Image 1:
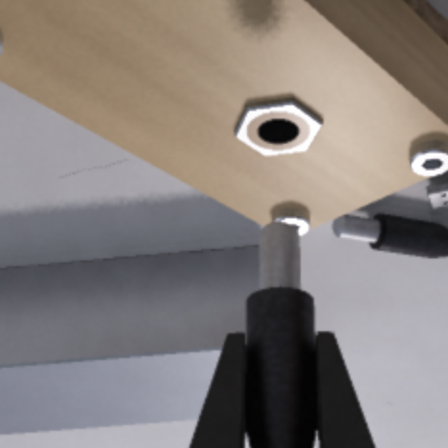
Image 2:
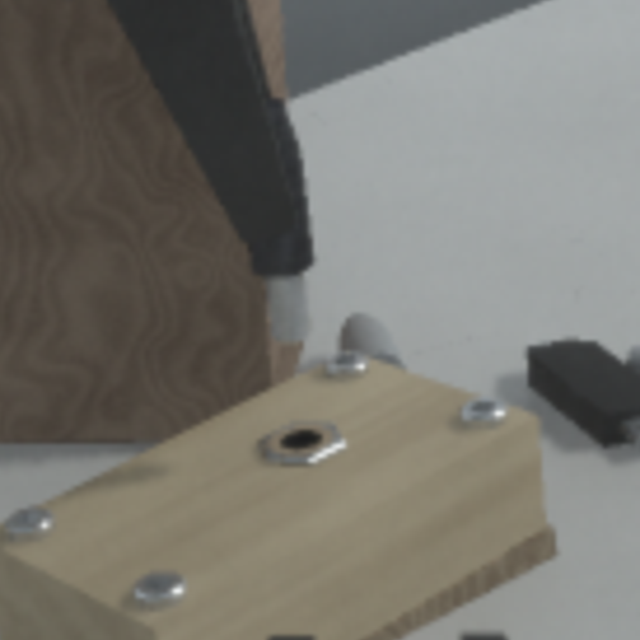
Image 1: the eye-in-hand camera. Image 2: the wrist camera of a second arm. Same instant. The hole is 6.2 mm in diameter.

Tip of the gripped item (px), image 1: x=279, y=228
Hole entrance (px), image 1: x=278, y=131
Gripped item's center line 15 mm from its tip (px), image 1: x=280, y=330
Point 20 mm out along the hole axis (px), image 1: x=279, y=253
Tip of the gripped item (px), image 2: x=292, y=338
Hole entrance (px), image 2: x=301, y=440
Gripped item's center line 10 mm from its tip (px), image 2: x=283, y=271
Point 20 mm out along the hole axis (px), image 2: x=284, y=311
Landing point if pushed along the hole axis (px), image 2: x=305, y=439
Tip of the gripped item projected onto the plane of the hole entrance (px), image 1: x=278, y=134

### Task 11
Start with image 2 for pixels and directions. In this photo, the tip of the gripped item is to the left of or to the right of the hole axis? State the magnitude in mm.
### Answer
0.6 mm right

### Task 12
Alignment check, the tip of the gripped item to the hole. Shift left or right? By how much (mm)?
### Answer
0.6 mm left

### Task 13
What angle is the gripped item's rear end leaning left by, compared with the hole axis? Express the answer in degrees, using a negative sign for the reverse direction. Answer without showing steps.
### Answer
0

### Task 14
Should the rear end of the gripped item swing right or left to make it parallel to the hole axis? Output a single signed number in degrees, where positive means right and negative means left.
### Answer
0
